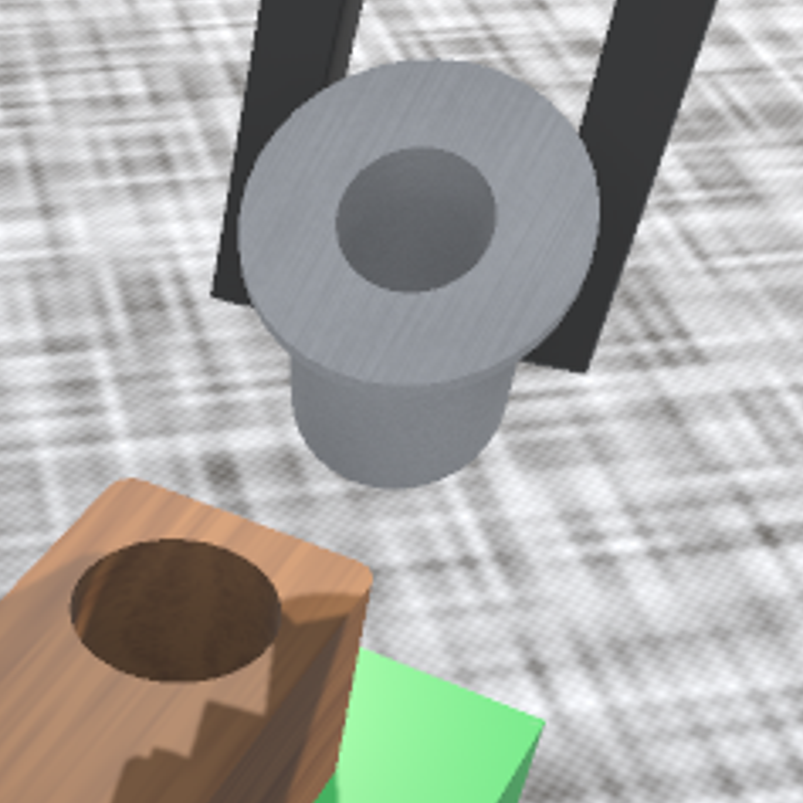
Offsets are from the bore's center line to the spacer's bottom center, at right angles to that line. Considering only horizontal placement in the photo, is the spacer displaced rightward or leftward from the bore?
It's displaced rightward.
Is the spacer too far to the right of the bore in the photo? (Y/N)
Y
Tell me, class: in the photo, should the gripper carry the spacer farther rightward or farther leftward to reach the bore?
It should carry it farther leftward.
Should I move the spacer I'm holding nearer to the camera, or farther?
I should move it nearer.
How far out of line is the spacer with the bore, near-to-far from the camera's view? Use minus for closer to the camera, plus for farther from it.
+19.9 mm
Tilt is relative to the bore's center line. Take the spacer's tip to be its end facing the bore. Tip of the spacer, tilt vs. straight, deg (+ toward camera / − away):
-29.2°
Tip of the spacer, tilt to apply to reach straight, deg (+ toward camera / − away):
29.2°
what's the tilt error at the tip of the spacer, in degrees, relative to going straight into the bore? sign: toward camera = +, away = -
-29.2°
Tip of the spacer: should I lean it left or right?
Left.
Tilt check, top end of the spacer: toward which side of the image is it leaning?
Left
